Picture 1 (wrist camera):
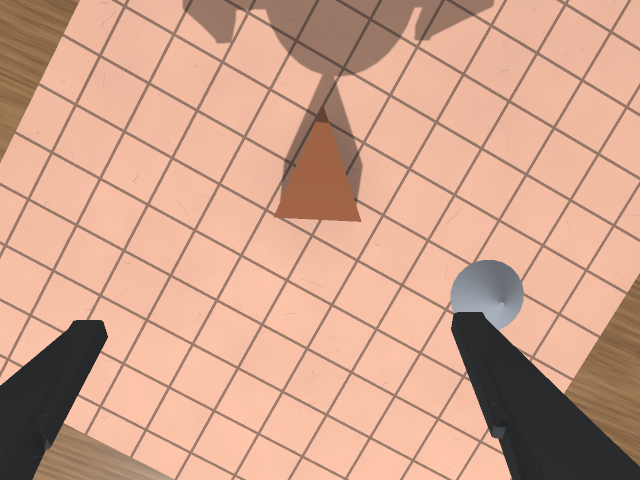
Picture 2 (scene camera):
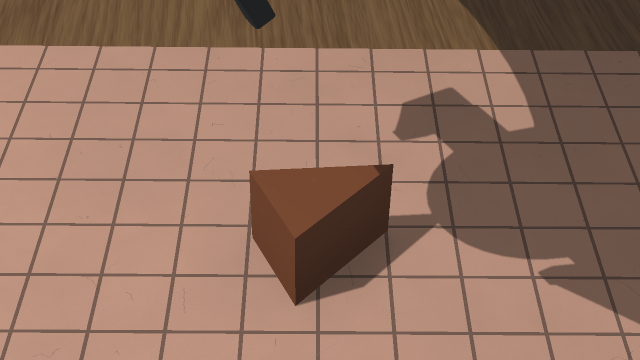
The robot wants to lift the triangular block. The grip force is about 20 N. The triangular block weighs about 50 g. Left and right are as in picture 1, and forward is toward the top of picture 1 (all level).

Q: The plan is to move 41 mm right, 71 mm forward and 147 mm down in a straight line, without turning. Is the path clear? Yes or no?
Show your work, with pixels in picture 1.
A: Path of the gripper's tip: (279, 324) to (367, 133)
Height above the table: 158 mm to 11 mm
Nothing is in the way.
Answer: Yes
